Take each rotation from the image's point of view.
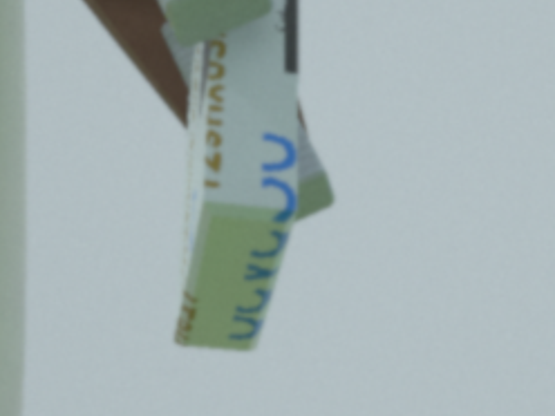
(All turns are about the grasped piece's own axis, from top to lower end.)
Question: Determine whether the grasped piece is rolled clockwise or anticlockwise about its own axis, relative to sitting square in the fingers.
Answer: clockwise

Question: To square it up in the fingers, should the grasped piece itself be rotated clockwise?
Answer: no

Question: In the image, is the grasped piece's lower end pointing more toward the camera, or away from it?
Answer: toward
